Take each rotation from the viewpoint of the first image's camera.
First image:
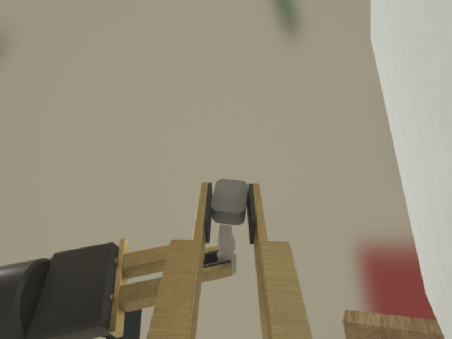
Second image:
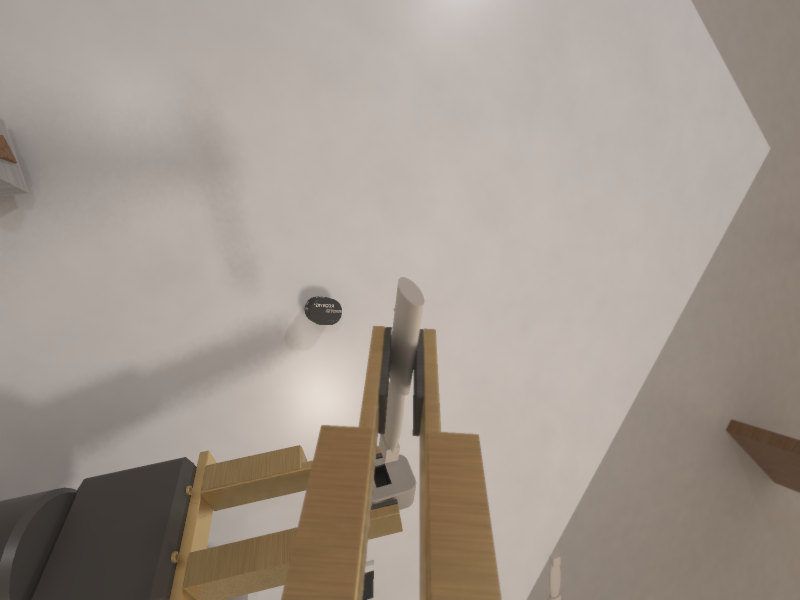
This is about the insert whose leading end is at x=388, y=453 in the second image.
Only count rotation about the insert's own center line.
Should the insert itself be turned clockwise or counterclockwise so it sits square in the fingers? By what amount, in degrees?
Counterclockwise, 21°

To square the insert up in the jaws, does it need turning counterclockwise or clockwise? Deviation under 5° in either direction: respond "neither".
Counterclockwise

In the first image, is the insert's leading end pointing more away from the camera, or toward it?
Toward
